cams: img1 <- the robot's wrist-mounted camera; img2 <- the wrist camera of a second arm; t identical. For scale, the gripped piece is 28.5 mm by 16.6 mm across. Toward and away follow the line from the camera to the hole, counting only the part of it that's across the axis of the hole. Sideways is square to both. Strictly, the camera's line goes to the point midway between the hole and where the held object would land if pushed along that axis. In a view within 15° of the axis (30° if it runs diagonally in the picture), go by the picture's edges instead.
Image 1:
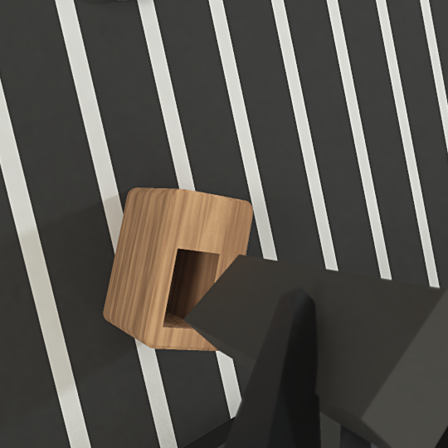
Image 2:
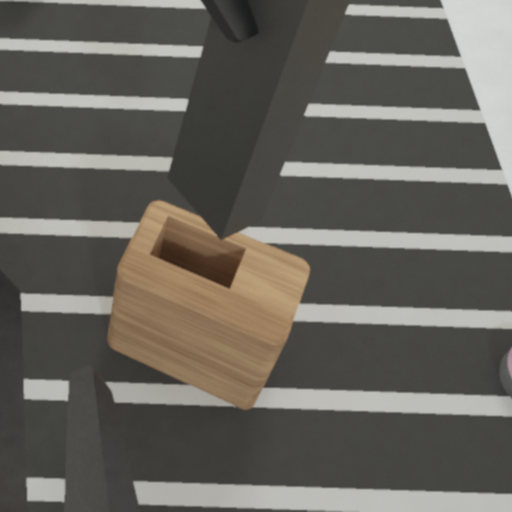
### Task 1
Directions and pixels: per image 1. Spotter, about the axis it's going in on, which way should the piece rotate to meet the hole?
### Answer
Counterclockwise
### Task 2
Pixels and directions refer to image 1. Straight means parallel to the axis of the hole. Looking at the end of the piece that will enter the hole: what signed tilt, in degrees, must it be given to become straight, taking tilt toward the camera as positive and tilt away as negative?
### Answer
7°
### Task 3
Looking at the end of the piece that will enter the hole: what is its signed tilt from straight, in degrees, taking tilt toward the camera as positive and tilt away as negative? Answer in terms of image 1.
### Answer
-7°
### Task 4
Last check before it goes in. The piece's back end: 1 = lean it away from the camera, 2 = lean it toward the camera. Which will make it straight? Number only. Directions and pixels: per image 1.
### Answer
1
